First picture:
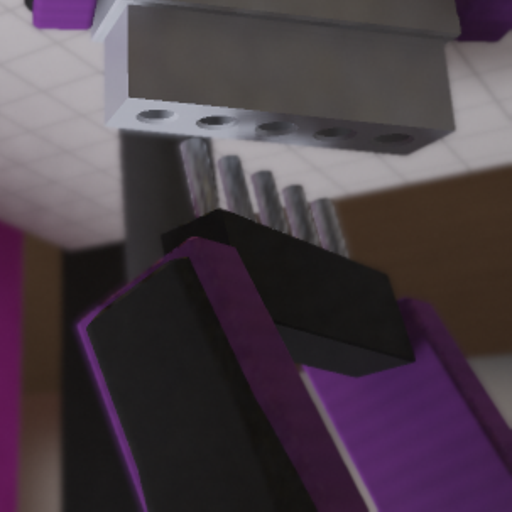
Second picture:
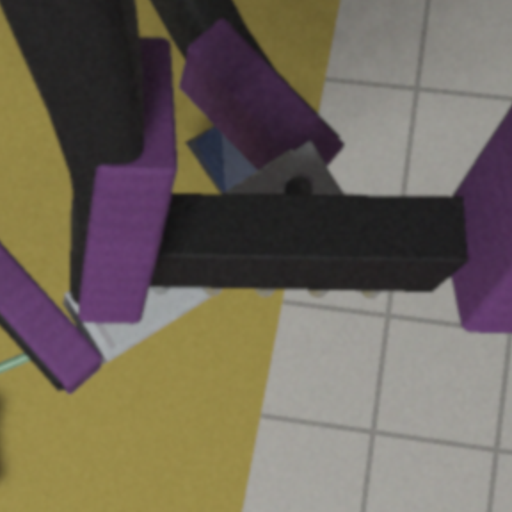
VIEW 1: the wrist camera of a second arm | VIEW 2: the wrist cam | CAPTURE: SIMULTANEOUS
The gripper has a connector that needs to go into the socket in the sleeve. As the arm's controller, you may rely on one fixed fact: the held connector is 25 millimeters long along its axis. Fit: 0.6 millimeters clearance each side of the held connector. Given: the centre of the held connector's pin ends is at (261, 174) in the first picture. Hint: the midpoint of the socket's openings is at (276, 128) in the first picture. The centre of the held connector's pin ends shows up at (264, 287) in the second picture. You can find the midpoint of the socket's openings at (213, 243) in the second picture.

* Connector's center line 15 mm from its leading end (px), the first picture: (288, 277)
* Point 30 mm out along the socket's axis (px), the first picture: (292, 367)
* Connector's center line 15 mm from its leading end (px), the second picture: (286, 252)
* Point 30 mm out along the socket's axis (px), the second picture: (254, 207)
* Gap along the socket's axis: 3.1 mm
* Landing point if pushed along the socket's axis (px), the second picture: (260, 289)
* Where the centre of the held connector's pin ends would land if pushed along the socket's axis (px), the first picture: (260, 153)
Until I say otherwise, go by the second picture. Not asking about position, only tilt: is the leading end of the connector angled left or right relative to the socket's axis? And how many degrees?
1° right
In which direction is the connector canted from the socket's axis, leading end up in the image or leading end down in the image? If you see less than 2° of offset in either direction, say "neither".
Down
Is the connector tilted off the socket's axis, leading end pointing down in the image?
Yes
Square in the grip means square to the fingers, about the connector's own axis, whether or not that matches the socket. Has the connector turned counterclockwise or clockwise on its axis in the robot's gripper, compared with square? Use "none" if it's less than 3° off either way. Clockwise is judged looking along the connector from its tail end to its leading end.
none
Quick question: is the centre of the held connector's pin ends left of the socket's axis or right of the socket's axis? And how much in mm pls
7.3 mm right
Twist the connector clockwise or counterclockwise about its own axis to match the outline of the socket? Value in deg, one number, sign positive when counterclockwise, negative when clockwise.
34
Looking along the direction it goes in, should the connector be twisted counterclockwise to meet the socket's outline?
Yes.
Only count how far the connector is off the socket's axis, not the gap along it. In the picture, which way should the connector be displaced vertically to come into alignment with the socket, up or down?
Up
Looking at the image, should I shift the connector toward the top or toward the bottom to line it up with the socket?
Shift it toward the top of the image.
